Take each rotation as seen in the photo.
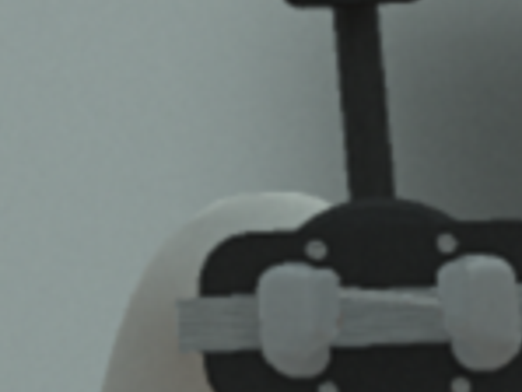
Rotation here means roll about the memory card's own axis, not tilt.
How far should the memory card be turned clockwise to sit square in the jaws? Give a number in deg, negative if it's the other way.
-8.3
